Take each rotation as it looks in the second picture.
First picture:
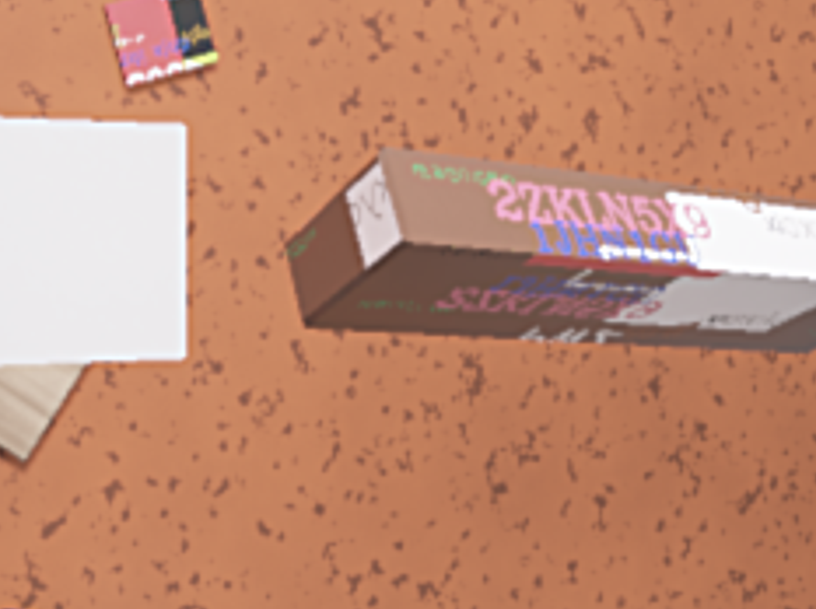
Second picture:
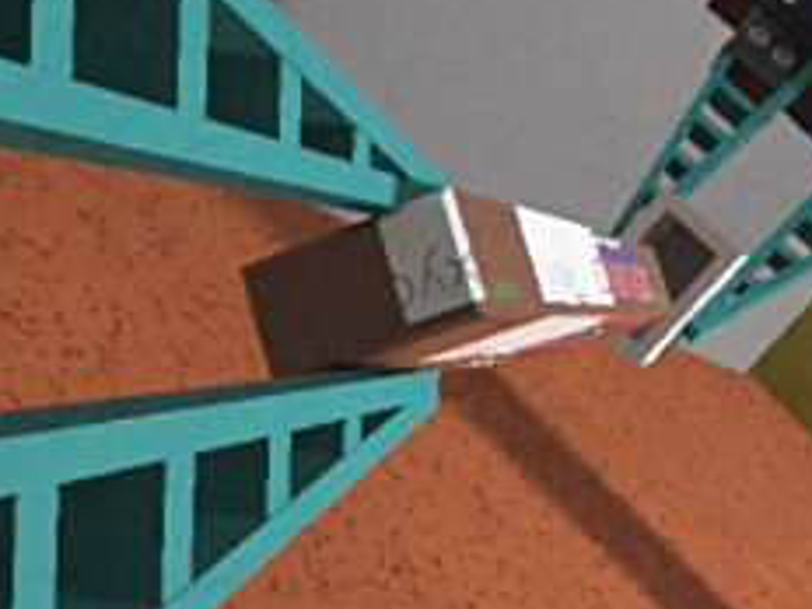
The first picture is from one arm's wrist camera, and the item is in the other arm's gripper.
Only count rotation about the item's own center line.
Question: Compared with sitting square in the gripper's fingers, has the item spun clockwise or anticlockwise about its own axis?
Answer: Anticlockwise
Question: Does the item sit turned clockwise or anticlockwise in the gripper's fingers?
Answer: Anticlockwise
